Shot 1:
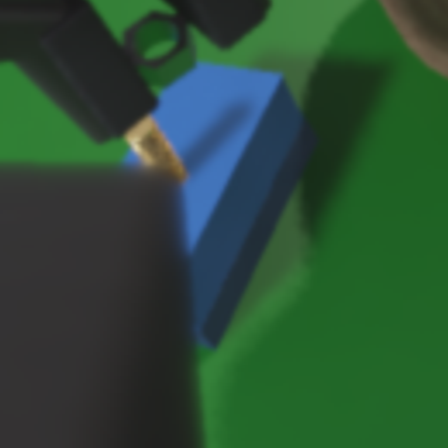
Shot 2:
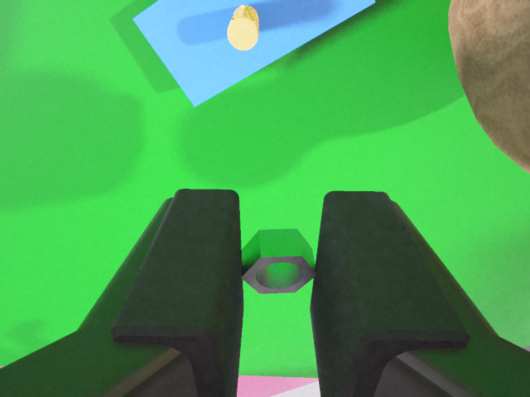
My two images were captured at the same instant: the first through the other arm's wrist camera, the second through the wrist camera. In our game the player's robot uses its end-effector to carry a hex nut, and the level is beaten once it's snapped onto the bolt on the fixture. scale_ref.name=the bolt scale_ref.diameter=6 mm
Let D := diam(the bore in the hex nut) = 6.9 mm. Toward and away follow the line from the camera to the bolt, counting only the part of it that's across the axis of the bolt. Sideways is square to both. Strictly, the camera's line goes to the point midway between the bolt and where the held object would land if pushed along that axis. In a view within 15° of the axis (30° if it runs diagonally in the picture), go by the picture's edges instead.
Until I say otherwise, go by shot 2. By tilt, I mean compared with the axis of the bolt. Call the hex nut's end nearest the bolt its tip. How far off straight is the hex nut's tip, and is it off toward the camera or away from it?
7°, toward the camera
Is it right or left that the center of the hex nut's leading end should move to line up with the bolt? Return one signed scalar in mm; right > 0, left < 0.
-5.7
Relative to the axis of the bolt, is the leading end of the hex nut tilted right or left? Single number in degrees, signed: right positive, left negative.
-3
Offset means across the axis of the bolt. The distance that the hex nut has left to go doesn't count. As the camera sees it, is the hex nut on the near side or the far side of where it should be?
the far side
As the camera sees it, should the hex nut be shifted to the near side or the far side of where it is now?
the near side
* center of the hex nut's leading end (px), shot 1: [164, 60]
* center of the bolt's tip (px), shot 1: [138, 126]
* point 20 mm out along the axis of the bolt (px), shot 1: [90, 53]
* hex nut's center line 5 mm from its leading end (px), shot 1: [154, 39]
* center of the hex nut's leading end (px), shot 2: [276, 247]
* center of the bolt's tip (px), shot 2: [242, 34]
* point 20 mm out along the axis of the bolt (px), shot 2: [237, 63]
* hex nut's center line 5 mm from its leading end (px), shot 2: [279, 275]
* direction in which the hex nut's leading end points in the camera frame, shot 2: [-0.06, -0.70, 0.71]
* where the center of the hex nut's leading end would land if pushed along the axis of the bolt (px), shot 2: [270, 150]
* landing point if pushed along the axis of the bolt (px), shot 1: [237, 182]
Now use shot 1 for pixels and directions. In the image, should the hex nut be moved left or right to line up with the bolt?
Left
